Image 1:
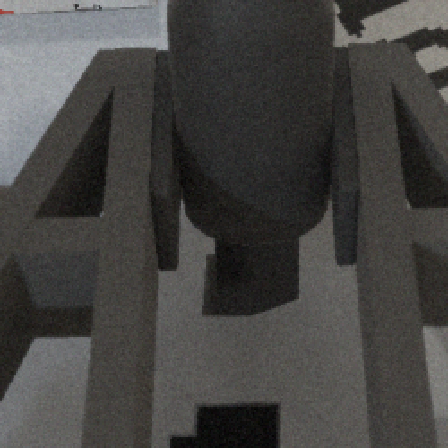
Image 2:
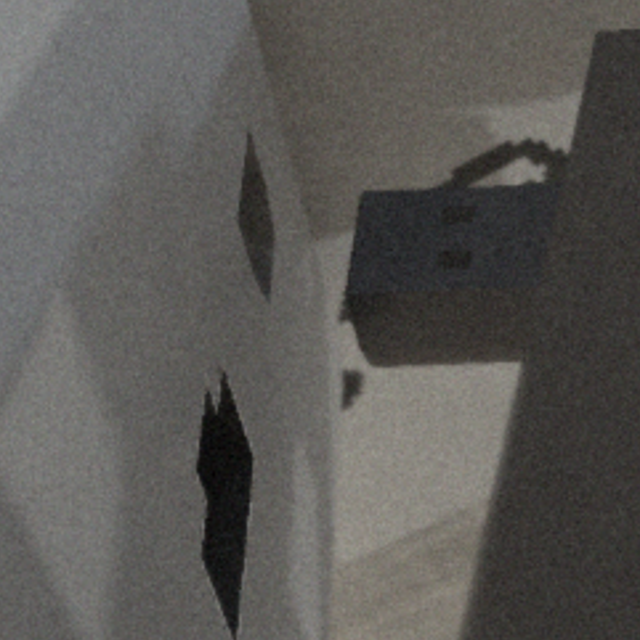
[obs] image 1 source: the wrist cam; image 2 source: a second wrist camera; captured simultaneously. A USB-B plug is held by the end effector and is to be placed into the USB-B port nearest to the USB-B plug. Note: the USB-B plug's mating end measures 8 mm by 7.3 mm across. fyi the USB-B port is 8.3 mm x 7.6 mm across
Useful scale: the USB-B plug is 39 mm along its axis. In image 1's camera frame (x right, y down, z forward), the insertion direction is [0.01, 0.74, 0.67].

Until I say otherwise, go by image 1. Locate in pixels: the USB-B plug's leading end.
(258, 277)
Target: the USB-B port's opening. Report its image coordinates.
(242, 284)
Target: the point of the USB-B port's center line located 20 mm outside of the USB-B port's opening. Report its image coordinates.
(234, 131)
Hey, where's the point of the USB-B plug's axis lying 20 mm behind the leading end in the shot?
(254, 126)
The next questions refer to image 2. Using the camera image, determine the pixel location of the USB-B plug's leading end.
(362, 287)
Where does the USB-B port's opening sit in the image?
(258, 222)
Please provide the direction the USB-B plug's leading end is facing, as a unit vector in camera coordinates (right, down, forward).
[-1.00, 0.04, -0.01]
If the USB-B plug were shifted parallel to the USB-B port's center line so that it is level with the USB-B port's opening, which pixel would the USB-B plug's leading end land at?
(259, 298)
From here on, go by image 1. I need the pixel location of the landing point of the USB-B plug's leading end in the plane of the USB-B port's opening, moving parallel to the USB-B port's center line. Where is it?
(260, 318)
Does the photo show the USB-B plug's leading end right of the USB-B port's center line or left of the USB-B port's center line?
right
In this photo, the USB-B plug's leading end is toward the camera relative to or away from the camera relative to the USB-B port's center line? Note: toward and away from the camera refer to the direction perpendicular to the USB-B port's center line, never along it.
toward
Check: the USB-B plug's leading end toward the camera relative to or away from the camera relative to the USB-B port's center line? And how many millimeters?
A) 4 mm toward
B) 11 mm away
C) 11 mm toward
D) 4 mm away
A
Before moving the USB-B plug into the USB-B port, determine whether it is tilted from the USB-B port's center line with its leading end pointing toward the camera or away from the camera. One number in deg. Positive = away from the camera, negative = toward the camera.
5
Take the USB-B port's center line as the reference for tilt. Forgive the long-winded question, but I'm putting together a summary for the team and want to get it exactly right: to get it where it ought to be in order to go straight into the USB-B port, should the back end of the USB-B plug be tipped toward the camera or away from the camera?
Away
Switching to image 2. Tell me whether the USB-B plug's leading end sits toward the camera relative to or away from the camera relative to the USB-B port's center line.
toward
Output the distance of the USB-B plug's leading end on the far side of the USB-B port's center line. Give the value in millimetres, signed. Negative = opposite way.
-2
